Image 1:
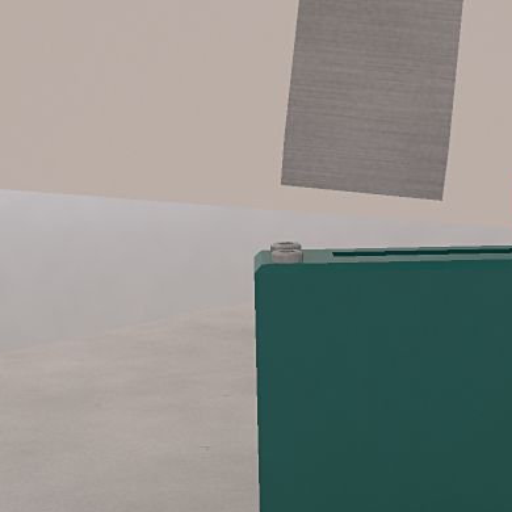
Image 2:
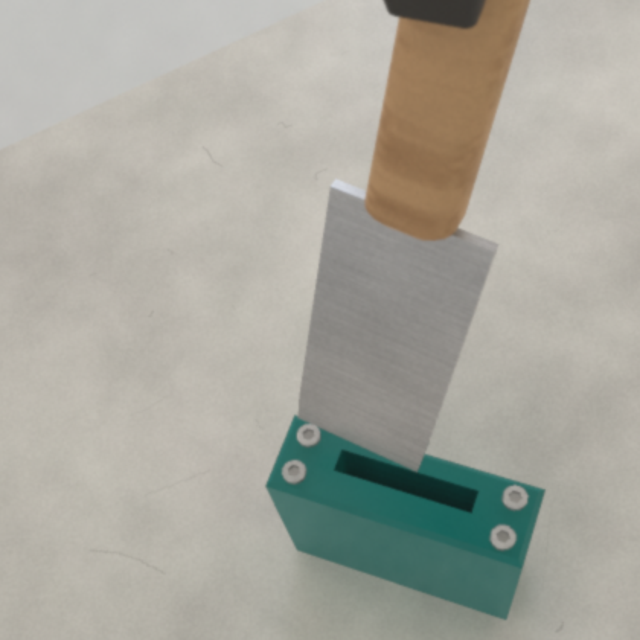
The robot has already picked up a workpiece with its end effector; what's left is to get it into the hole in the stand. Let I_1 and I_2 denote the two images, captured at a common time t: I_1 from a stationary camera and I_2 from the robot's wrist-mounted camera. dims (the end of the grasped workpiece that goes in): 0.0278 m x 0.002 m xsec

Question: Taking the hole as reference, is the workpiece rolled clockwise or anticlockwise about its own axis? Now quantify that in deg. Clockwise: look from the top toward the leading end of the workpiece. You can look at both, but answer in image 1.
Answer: 5° clockwise
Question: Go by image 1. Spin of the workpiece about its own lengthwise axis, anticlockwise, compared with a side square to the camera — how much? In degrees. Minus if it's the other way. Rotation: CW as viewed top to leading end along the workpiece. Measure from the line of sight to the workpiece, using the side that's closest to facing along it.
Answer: -1
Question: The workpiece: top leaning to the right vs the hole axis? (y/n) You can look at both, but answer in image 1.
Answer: Yes
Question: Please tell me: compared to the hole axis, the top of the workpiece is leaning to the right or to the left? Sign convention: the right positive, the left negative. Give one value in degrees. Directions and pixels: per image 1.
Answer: +6
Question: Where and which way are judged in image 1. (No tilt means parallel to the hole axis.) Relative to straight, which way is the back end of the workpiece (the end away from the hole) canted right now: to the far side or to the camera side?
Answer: Far side
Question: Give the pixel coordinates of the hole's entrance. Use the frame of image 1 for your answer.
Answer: (424, 252)
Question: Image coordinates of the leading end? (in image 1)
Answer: (361, 192)
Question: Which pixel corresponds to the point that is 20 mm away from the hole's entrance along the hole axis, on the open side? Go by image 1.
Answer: (424, 133)
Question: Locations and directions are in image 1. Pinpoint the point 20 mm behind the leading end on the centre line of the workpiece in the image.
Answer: (373, 76)
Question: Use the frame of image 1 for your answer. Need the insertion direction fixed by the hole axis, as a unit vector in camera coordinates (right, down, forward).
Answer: [0.01, 0.98, 0.19]
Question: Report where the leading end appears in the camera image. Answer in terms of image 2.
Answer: (357, 442)
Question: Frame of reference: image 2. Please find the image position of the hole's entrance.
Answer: (405, 480)
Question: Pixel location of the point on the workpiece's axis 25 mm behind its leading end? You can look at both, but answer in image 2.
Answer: (376, 366)
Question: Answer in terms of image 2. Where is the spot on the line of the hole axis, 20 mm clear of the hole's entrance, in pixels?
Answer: (401, 445)
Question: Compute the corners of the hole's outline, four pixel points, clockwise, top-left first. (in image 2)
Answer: (341, 449), (478, 490), (471, 513), (333, 470)
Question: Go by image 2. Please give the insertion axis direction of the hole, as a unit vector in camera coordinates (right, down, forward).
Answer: [0.12, 0.41, 0.90]
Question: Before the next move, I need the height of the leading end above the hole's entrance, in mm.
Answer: 10.3
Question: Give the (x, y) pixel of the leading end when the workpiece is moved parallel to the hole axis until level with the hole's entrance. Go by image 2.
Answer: (361, 460)
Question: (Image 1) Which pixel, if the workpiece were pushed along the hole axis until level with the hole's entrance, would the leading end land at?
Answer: (361, 252)
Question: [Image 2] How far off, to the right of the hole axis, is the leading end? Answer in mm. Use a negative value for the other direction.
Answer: -8.7
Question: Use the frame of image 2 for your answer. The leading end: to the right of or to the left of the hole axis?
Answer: Left
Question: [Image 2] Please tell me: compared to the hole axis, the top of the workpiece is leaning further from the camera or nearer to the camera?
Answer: Further
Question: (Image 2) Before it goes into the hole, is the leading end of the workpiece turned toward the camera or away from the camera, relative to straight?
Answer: toward
